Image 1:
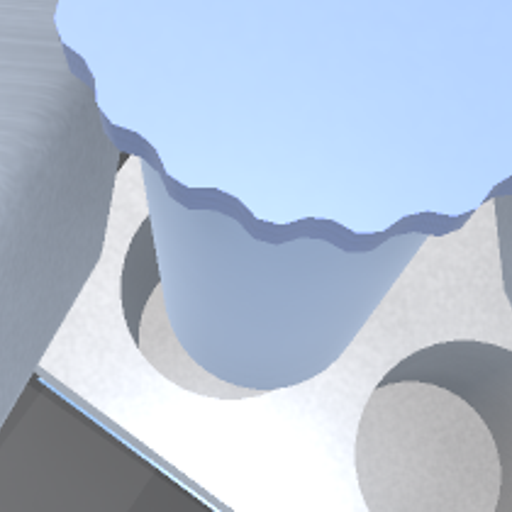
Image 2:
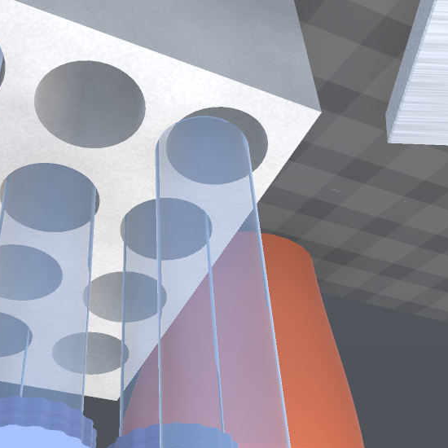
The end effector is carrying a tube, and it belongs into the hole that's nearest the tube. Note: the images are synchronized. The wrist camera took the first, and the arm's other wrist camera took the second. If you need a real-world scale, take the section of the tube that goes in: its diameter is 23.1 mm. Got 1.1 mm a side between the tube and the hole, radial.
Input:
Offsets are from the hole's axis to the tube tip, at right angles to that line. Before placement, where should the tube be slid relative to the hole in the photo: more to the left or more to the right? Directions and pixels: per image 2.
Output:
It should be slid more to the right.
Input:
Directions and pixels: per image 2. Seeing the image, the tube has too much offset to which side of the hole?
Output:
The left
